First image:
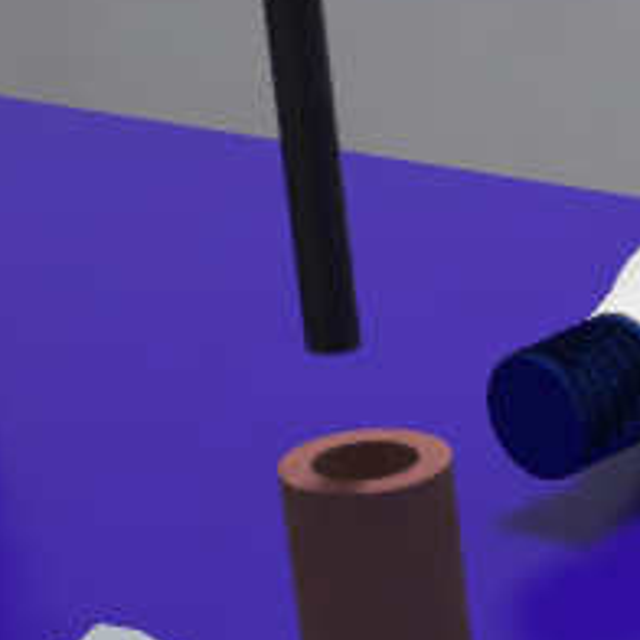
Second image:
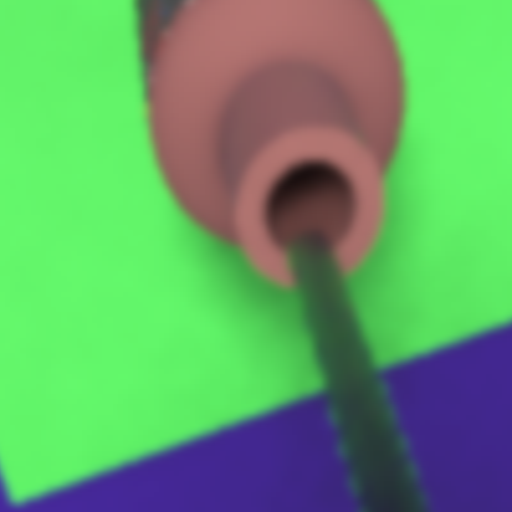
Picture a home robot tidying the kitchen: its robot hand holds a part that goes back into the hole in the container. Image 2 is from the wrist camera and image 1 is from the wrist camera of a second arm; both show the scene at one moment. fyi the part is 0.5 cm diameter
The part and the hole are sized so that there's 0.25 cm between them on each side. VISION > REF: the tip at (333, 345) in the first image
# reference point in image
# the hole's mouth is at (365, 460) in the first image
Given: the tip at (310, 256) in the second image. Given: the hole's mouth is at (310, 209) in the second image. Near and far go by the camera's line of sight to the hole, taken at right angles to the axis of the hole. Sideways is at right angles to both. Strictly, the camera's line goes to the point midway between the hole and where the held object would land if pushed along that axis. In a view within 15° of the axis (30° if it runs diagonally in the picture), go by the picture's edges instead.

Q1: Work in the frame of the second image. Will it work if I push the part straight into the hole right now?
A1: Yes. It's lined up and straight, so push it straight in.
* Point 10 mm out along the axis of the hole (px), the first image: (352, 356)
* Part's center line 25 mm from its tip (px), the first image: (300, 64)
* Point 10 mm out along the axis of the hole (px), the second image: (319, 237)
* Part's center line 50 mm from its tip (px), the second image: (370, 438)
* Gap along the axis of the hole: 11.4 mm
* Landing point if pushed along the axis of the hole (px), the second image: (300, 224)
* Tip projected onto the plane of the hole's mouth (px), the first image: (348, 464)
